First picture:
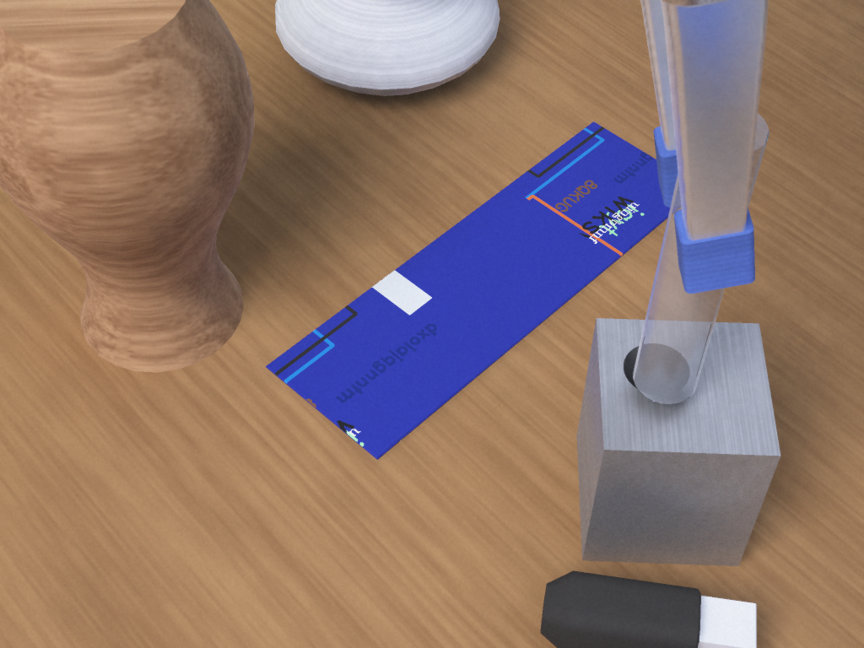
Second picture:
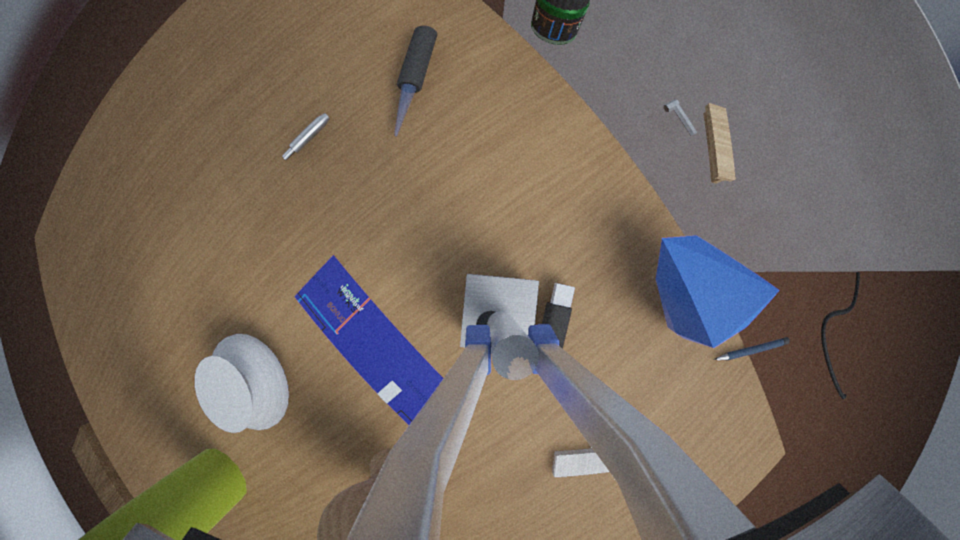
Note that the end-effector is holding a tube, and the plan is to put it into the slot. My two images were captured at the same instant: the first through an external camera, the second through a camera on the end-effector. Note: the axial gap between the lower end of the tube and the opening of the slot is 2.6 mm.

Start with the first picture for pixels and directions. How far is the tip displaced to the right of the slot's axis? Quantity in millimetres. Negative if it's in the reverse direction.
2.5

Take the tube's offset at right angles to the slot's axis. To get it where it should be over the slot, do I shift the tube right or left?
left

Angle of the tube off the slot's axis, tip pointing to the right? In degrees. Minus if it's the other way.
0

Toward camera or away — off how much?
5.2 mm toward the camera.

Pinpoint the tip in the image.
(664, 381)

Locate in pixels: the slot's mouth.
(656, 369)

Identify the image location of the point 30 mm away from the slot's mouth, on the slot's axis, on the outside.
(675, 287)

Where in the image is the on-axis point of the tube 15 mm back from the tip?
(674, 340)

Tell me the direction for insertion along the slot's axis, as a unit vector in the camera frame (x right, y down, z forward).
[-0.01, 0.64, 0.77]

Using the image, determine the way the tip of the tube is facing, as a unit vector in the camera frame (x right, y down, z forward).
[-0.02, 0.65, 0.76]

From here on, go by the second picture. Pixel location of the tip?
(501, 324)

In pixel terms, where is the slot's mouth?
(490, 325)

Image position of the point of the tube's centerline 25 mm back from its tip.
(504, 331)

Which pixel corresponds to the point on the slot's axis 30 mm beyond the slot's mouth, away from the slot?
(493, 334)

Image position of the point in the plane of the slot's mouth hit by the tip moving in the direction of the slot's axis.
(500, 324)

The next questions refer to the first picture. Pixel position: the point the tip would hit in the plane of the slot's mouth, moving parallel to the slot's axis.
(662, 387)

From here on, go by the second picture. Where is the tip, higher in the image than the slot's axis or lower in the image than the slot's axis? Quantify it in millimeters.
0.5 mm higher

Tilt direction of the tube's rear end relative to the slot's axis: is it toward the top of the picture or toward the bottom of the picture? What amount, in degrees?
1° up
